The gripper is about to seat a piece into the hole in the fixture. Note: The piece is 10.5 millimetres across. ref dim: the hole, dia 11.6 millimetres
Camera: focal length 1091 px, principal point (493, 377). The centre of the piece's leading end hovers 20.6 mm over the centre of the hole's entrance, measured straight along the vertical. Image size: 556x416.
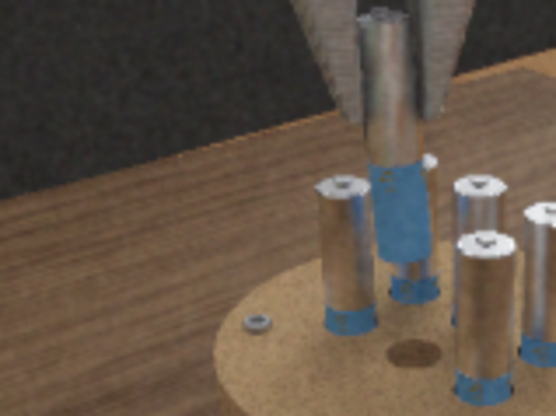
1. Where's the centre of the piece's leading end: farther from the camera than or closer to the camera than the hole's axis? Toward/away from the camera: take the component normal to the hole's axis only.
farther
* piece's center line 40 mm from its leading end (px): (383, 41)
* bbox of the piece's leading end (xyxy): [379, 245, 431, 264]
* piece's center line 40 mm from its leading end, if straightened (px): (400, 45)
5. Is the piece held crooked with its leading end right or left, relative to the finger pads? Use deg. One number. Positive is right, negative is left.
3.1
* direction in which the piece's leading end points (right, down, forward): [0.06, 0.88, 0.47]
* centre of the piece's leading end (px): (405, 254)
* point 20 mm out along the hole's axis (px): (412, 264)
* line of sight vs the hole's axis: 58.8°
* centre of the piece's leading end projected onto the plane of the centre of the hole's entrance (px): (408, 346)
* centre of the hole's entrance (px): (414, 354)
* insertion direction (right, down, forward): [-0.02, 0.84, 0.54]
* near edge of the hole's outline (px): (414, 369)
